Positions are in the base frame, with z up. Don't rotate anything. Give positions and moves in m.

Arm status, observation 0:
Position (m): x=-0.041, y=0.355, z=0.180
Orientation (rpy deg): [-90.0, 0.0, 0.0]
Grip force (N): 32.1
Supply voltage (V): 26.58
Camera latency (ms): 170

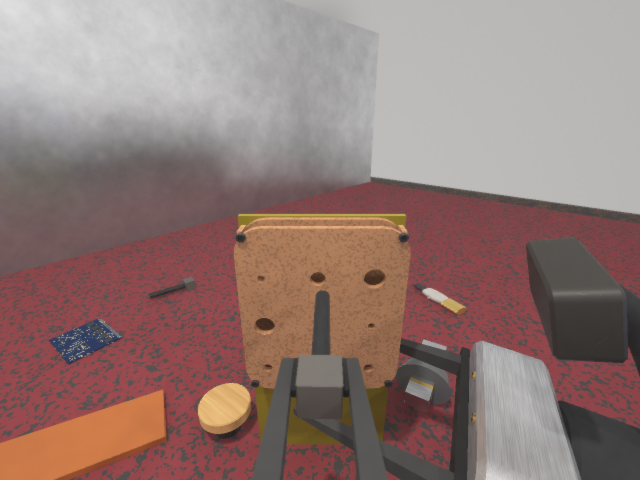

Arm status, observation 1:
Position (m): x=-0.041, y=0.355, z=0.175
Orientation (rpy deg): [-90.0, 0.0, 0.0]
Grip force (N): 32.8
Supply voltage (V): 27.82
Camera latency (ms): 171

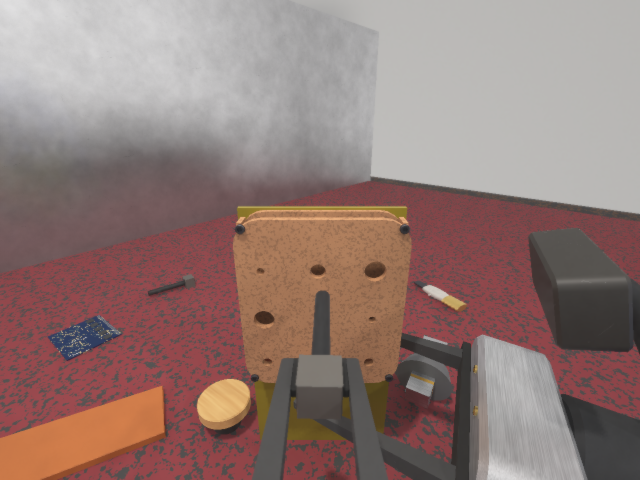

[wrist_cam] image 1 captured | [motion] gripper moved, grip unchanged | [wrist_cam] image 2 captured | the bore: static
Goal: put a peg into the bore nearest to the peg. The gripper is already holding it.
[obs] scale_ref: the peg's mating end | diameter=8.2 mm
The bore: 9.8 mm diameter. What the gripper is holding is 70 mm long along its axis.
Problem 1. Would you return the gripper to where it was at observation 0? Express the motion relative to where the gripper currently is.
x=0.000, y=0.000, z=0.005
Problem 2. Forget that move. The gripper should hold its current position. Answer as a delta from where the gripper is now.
x=0.000, y=0.000, z=0.000
